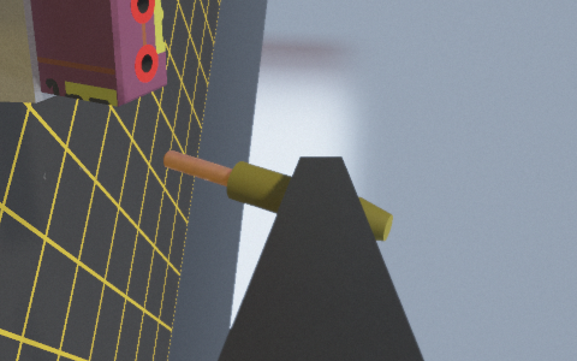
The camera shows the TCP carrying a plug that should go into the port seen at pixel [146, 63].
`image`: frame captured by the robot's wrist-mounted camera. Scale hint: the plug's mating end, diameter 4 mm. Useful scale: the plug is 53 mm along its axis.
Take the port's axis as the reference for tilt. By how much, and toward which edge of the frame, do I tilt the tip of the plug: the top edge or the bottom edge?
5° toward the bottom edge
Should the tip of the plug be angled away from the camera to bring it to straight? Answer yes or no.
yes
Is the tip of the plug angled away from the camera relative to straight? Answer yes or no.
no
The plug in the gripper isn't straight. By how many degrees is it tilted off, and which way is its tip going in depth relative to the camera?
2°, tip toward the camera
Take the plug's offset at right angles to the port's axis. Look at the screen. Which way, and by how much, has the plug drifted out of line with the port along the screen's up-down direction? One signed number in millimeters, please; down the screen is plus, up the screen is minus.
+20.2 mm
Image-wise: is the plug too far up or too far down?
Too far down
